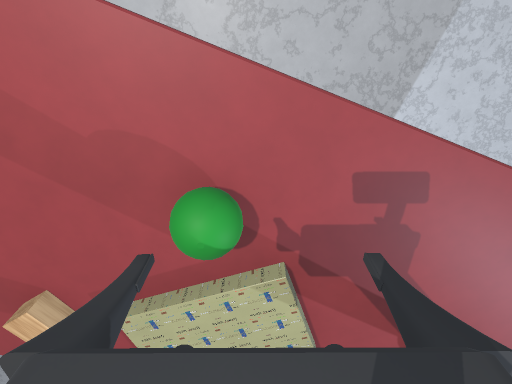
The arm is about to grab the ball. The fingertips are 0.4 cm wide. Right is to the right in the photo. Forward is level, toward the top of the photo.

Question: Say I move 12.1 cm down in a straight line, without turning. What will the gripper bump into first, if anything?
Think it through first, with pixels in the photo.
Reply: Path of the gripper's tip: (258, 256) to (257, 160)
Height above the table: 17.7 cm to 5.6 cm
Nothing is in the way.
Answer: Nothing
